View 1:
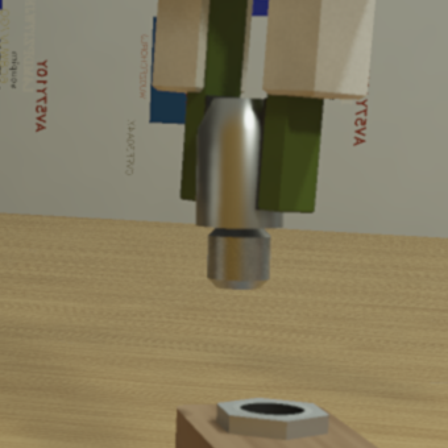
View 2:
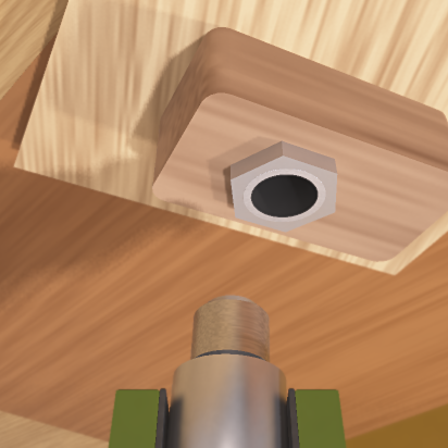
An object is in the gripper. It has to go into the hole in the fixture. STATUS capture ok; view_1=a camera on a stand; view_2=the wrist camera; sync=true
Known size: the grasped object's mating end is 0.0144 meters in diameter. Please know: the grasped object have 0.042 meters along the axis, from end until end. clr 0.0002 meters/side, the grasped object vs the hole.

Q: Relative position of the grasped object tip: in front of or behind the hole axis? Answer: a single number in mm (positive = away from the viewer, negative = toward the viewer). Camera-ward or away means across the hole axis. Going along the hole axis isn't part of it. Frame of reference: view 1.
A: 7.8
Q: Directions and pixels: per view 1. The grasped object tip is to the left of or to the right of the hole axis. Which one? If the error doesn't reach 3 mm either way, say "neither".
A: Left
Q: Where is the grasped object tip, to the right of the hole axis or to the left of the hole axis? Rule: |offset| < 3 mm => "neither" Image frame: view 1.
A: Left
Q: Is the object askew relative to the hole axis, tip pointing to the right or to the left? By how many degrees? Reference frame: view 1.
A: 1.2 degrees right
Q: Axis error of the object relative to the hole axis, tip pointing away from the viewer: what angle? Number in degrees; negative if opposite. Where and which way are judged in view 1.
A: -1.4
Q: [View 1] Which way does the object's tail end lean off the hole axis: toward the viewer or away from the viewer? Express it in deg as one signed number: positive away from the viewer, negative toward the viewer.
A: 1.4
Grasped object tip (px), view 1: (238, 287)
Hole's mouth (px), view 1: (272, 409)
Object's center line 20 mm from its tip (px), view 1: (240, 199)
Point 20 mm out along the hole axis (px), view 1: (277, 321)
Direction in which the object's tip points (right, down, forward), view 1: [-0.02, 0.99, 0.17]
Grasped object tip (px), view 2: (231, 309)
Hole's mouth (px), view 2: (284, 196)
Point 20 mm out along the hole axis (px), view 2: (291, 274)
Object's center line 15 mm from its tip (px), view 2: (229, 385)
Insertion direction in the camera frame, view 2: [0.00, -0.70, 0.71]
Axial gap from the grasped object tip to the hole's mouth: 26.3 mm
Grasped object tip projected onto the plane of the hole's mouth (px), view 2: (231, 202)
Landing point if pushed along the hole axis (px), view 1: (232, 400)
